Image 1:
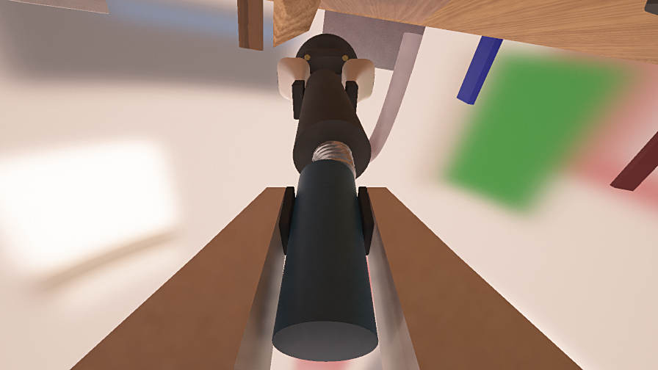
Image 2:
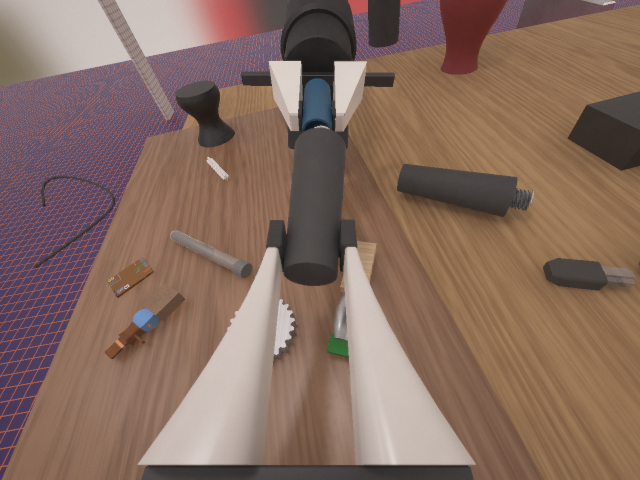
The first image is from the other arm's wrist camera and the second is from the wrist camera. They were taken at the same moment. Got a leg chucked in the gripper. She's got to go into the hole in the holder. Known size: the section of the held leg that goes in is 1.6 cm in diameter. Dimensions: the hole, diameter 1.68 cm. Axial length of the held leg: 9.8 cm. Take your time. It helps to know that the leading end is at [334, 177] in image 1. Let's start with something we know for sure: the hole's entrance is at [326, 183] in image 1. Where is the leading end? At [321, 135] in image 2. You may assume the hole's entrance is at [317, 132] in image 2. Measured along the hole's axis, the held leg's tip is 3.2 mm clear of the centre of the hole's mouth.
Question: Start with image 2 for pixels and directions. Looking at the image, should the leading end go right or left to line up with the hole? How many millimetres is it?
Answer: 2.8 mm left
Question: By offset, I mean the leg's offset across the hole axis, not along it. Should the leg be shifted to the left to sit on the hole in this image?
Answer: Yes
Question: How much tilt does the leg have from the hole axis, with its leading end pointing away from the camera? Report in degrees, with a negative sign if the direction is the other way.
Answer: -2
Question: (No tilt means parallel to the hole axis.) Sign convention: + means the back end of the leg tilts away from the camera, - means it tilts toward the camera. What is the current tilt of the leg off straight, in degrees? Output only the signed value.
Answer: +2
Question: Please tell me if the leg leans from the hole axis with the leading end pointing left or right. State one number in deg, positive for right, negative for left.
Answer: 3
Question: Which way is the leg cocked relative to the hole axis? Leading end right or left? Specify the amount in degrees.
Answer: 3° right
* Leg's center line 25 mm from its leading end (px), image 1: [330, 142]
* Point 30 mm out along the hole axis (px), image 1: [327, 142]
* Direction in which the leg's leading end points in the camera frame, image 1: [0.05, 0.64, -0.76]
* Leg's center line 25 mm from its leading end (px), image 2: [319, 163]
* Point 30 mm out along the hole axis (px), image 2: [316, 163]
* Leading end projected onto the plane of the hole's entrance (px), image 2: [321, 132]
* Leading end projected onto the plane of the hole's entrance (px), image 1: [334, 182]
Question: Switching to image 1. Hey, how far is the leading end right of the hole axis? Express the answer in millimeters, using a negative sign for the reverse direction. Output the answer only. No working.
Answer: 2.8
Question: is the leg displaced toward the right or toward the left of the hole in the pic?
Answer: toward the right
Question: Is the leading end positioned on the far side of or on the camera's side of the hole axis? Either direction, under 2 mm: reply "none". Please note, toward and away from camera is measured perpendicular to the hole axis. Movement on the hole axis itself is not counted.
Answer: none
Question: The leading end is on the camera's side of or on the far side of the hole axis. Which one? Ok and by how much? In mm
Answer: 0.2 mm to the camera's side
